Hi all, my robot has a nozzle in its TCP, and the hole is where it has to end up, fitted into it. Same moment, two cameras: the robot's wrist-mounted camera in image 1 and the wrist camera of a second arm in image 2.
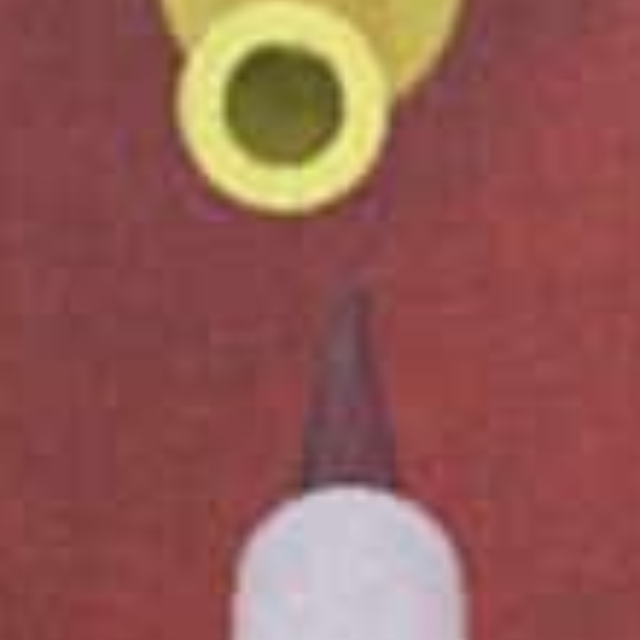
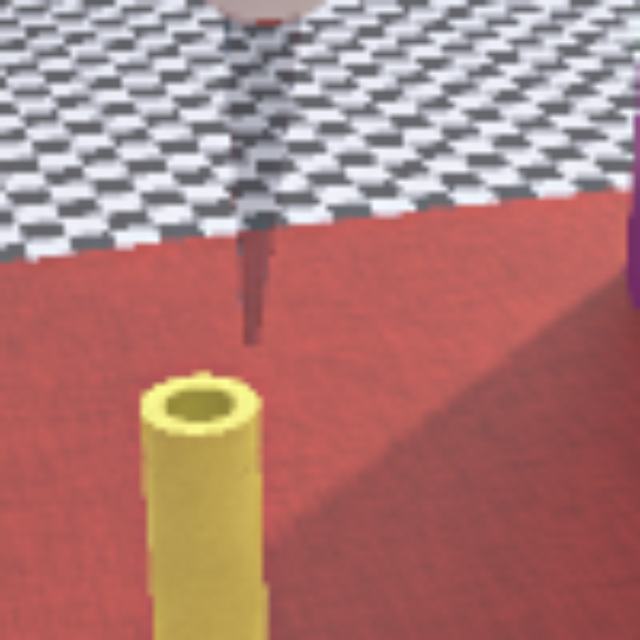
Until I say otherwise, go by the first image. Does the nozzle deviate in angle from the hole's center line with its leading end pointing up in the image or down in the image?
up
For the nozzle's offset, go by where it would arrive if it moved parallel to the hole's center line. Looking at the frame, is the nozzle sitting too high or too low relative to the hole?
Too low
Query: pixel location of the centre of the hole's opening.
(283, 105)
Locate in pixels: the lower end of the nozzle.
(349, 292)
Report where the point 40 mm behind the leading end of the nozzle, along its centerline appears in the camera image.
(349, 572)
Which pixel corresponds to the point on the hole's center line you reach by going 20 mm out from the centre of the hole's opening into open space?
(270, 170)
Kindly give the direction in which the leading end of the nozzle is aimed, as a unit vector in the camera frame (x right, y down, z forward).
[0.00, -0.59, 0.81]
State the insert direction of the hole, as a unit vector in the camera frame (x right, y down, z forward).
[0.02, -0.46, 0.89]
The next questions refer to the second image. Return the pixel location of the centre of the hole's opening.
(199, 404)
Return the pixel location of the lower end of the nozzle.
(251, 341)
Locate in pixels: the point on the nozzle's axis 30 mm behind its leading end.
(259, 100)
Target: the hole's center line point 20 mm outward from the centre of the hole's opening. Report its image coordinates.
(193, 247)
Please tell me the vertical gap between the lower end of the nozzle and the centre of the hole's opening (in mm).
12.5 mm
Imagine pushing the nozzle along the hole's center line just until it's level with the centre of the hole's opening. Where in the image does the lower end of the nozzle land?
(254, 439)
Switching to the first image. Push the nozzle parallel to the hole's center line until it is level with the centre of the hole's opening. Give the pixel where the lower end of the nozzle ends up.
(353, 247)
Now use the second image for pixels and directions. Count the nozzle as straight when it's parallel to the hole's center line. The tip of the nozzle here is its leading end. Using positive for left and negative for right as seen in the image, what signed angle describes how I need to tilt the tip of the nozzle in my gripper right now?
-2.5°
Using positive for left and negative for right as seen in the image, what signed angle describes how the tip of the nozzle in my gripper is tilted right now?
2.5°
